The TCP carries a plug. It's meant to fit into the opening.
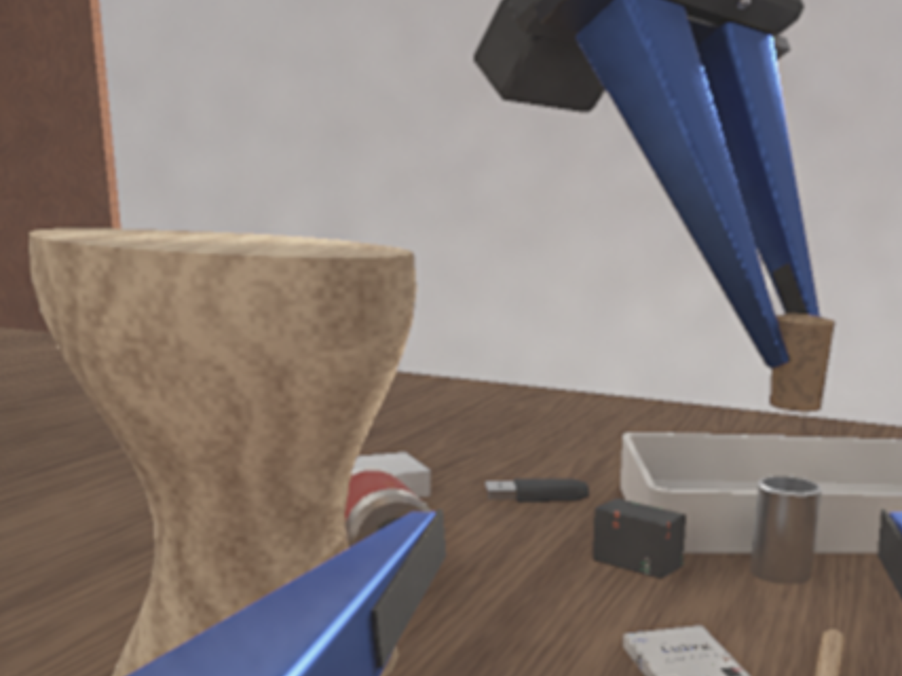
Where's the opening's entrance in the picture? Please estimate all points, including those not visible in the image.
(790, 484)

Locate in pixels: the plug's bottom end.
(795, 405)

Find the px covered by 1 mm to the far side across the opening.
0.7

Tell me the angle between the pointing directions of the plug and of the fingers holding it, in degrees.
32.0

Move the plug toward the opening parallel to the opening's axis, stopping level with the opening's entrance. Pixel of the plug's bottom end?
(786, 484)

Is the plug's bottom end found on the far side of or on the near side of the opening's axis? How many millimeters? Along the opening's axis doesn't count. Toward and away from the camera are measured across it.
Can't tell exactly from this view: probably between 11.0 mm to the near side and 1.0 mm to the far side. I'd look again from closer, or from another side.

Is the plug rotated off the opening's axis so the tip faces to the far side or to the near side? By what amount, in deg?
2.5° to the far side
